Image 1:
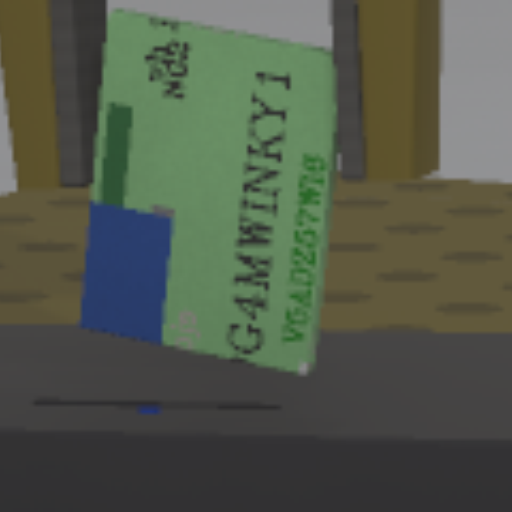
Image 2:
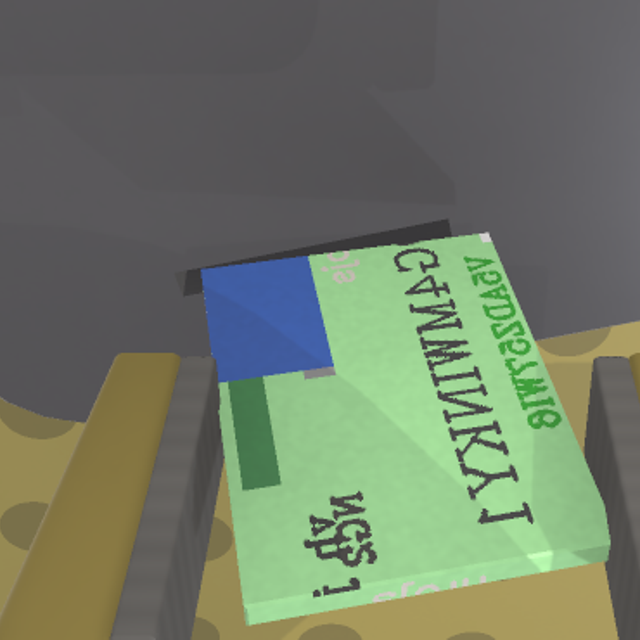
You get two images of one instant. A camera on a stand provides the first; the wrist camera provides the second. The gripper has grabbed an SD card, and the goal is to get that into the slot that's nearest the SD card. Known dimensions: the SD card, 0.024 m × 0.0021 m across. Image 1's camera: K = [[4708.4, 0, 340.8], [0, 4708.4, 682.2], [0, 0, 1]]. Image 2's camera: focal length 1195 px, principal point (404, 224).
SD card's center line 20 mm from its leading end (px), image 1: (215, 152)
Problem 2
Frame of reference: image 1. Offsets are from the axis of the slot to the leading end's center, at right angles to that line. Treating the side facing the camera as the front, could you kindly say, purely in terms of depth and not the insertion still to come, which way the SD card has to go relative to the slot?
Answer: Toward the front
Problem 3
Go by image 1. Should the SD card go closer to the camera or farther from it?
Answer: Closer
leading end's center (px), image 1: (195, 349)
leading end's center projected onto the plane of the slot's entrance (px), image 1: (196, 400)
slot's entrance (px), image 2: (313, 258)
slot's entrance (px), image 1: (156, 404)
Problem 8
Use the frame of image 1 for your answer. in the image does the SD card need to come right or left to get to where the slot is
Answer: left
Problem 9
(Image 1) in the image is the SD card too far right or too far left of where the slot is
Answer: too far right
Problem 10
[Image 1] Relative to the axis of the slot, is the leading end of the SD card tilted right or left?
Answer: left
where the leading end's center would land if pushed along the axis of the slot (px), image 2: (345, 224)
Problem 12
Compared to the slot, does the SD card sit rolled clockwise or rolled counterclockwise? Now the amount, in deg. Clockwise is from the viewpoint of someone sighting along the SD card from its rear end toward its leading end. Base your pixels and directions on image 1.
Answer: clockwise, 11°
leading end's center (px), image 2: (347, 258)
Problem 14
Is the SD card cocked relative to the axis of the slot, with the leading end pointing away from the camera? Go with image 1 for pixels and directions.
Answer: yes
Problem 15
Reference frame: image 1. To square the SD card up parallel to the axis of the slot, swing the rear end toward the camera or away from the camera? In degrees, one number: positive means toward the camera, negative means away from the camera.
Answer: -8
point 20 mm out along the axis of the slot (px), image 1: (153, 201)
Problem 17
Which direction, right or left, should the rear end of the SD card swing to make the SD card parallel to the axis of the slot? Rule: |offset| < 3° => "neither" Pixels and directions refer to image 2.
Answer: left
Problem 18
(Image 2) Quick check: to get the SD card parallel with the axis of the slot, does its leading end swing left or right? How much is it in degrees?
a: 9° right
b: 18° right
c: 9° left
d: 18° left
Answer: a
